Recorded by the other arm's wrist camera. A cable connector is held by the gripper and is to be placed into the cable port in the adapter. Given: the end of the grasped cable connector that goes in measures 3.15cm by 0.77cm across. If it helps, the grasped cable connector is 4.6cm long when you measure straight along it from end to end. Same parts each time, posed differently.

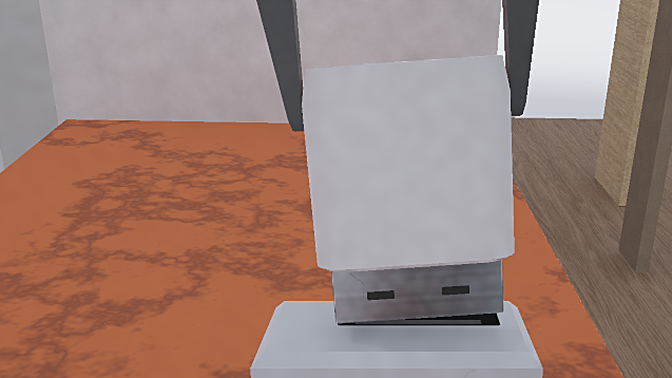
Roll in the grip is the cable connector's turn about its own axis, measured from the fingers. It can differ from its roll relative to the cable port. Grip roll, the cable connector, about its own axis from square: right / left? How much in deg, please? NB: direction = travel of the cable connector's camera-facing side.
0°

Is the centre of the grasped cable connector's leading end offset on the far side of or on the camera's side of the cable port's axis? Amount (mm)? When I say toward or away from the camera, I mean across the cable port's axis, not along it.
7.5 mm to the camera's side

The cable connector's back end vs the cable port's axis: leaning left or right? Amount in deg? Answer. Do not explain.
4° left

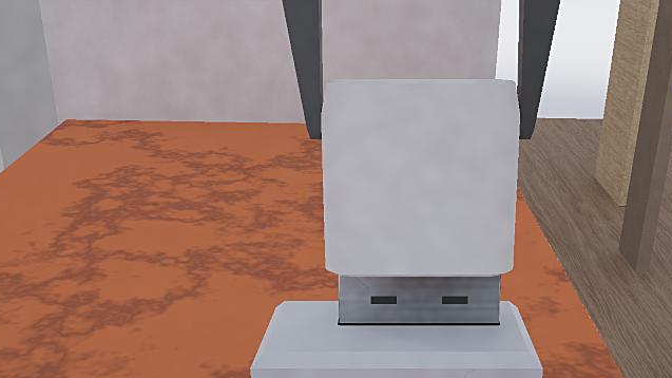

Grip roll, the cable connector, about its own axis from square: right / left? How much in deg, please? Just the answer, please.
0°

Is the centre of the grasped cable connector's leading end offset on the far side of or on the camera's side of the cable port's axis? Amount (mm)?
0.0 mm

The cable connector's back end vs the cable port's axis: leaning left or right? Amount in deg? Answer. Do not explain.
0°

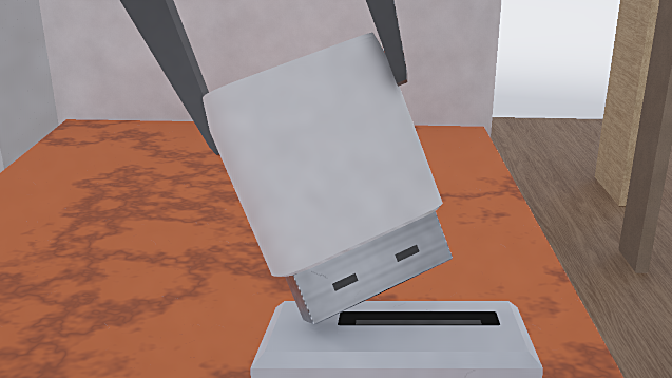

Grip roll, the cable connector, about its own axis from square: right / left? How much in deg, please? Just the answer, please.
24° right

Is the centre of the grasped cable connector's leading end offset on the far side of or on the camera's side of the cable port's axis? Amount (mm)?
0.0 mm

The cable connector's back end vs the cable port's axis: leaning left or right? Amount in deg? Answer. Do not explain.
21° left

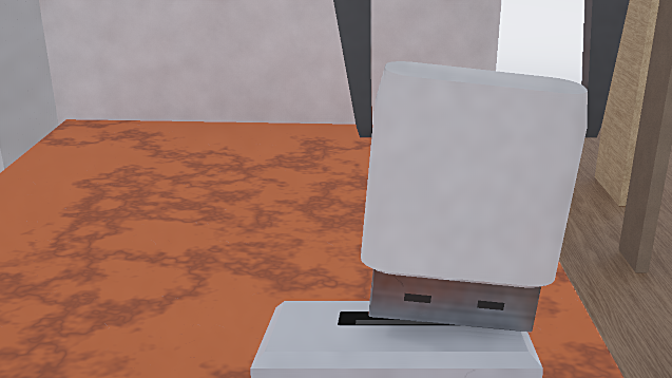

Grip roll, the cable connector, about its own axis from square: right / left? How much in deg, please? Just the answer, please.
0°

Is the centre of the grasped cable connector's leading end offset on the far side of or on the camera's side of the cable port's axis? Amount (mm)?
4.4 mm to the camera's side

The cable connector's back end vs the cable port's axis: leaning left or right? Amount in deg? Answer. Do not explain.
6° right

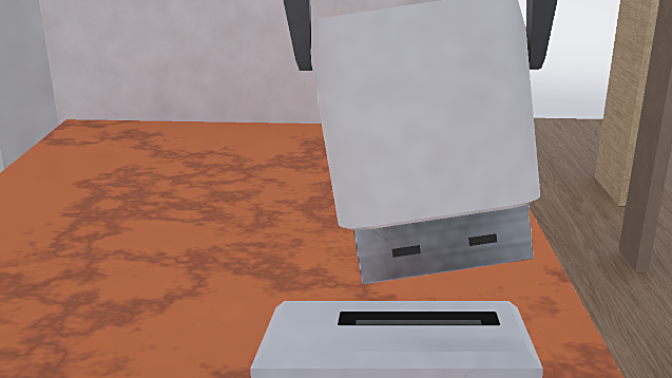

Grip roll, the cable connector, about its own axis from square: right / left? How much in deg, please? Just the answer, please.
0°

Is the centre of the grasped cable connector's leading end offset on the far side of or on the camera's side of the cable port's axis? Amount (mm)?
8.6 mm to the camera's side

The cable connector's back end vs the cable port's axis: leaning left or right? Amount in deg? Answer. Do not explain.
8° left

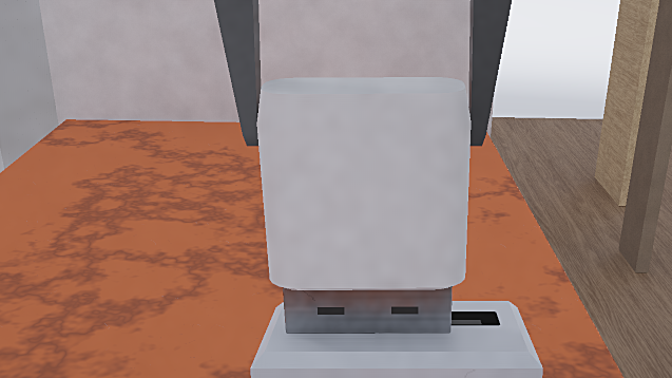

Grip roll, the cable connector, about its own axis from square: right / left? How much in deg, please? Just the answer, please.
0°

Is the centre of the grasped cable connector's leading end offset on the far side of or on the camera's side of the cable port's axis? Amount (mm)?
5.4 mm to the camera's side

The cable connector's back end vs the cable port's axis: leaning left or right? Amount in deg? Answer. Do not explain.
0°
